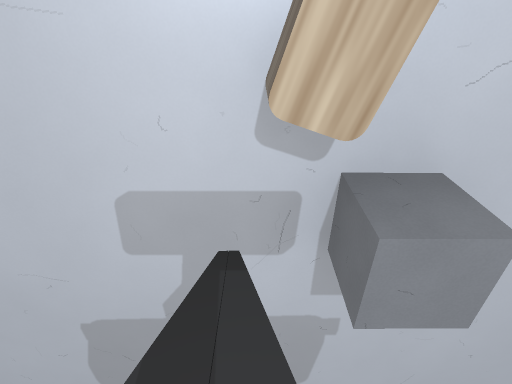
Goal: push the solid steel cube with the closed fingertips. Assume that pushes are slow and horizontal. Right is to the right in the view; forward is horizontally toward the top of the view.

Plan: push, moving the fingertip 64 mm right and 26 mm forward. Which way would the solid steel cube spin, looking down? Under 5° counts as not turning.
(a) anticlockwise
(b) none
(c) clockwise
c

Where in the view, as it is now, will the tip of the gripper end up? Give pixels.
(432, 204)

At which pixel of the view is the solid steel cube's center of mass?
(400, 245)

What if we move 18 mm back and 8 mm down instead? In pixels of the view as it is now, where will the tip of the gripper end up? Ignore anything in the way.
(233, 282)

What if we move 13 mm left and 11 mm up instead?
(186, 291)
